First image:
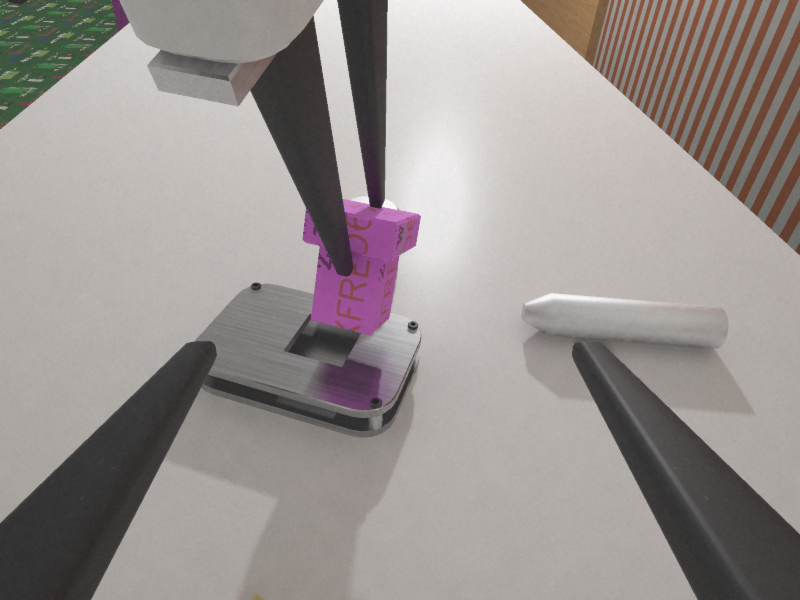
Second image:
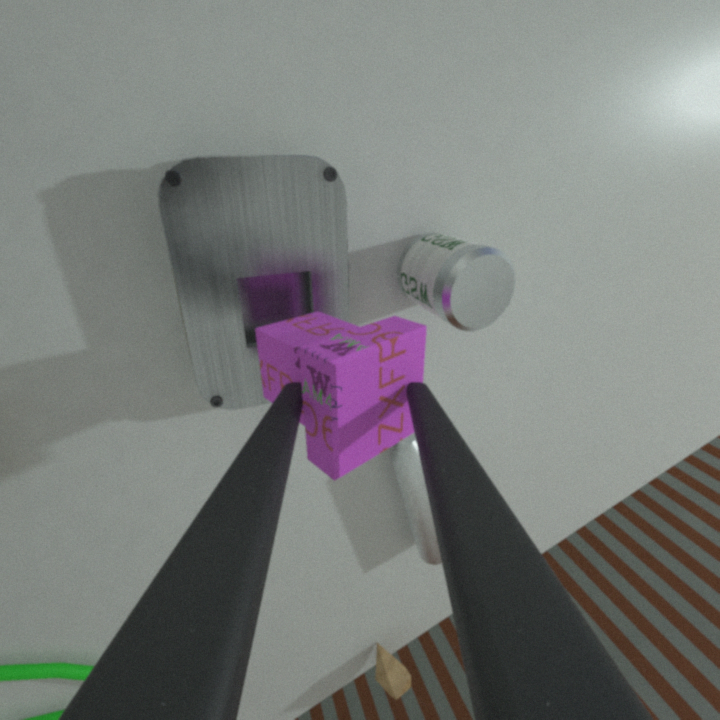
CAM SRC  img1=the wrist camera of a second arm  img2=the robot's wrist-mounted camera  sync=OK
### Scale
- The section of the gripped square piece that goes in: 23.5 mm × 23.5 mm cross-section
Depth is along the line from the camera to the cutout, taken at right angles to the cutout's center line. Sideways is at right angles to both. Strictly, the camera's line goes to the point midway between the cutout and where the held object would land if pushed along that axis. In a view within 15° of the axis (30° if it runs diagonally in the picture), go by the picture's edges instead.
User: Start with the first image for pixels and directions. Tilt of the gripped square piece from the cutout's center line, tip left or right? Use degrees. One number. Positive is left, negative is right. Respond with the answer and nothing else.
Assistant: 8
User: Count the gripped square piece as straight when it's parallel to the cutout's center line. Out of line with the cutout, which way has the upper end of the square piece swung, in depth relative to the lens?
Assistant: Away from the lens
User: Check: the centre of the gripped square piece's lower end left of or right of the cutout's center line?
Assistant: right
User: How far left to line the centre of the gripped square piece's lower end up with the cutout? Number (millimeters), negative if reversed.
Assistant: 10.4
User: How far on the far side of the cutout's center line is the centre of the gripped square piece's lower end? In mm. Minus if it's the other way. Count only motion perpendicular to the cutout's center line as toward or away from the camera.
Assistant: -3.6
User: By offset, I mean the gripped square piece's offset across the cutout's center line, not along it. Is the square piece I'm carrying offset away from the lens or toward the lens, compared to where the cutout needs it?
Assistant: It's offset toward the lens.
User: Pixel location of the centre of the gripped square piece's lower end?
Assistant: (351, 319)
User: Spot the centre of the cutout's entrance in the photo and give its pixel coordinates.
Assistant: (325, 338)
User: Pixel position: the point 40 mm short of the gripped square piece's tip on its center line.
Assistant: (366, 216)
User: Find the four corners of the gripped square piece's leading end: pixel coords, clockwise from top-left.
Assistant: (310, 320), (335, 304), (389, 318), (370, 335)
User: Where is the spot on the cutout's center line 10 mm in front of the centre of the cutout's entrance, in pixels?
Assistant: (324, 319)
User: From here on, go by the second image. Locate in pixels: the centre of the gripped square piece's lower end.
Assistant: (291, 353)
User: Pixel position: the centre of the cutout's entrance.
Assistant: (278, 309)
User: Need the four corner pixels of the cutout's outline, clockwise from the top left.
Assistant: (236, 278), (311, 270), (315, 337), (246, 348)
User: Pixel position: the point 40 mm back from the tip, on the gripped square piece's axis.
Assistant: (377, 398)
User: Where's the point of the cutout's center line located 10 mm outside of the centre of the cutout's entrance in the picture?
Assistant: (284, 319)
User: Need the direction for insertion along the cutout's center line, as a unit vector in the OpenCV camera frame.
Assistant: [-0.34, -0.40, 0.85]
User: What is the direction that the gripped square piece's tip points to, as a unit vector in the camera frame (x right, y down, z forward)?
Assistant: [-0.67, -0.30, 0.68]
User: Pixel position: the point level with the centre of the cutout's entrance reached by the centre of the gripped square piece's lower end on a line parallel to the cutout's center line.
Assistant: (283, 339)
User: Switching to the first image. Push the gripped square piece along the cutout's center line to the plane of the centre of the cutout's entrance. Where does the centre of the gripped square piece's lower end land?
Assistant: (351, 344)
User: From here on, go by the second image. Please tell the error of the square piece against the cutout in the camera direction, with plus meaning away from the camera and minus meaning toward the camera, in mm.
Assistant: +10.5 mm
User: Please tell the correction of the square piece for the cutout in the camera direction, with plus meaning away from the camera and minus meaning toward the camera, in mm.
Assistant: -10.5 mm
